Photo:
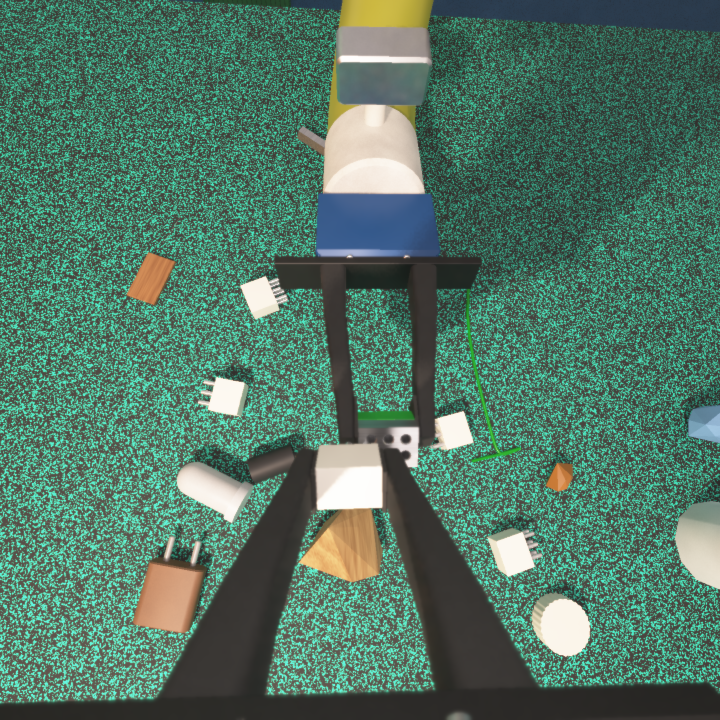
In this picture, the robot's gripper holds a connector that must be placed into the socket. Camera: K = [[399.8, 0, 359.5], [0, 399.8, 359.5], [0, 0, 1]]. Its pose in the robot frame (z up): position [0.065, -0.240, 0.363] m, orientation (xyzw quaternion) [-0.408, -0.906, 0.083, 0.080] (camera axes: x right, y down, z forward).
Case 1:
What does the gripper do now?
Shift the connector 18.3 mm right. Then slide it straight in.
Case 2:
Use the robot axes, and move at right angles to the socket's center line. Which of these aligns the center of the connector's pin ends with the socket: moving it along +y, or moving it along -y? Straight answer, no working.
+y
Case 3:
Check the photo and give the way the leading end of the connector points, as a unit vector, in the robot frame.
[-0.34, -0.24, -0.91]
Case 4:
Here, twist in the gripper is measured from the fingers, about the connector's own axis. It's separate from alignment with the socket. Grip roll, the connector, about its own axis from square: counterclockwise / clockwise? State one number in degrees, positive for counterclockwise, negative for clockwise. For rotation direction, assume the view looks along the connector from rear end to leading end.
1
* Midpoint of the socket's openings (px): (388, 447)
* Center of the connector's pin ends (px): (349, 453)
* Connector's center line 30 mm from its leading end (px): (349, 486)
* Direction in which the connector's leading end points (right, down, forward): [-0.03, -0.20, 0.98]
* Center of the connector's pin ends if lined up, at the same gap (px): (388, 449)
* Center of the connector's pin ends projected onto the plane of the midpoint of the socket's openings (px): (349, 451)
